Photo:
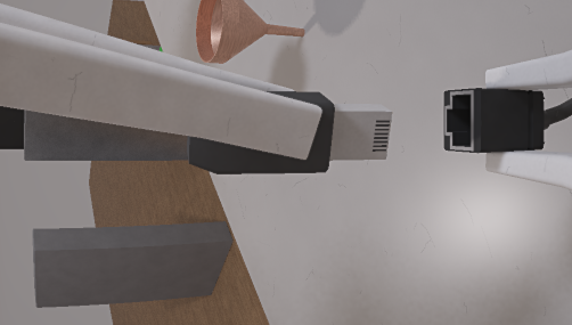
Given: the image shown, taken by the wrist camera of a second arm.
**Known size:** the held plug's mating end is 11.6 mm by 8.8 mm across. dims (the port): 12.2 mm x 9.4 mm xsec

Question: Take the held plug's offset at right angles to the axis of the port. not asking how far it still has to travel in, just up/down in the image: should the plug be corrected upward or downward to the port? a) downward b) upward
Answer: b

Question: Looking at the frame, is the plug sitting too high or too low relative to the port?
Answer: Too low

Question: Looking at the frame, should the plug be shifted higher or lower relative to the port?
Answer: Higher

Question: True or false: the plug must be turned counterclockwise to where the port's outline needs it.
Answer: True

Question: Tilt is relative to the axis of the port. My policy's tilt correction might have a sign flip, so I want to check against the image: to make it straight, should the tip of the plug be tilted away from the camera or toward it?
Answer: The tip should be tilted away from the camera.

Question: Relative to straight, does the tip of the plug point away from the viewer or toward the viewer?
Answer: toward

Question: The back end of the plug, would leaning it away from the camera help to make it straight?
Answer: No

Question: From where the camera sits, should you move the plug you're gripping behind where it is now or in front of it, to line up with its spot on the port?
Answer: In front
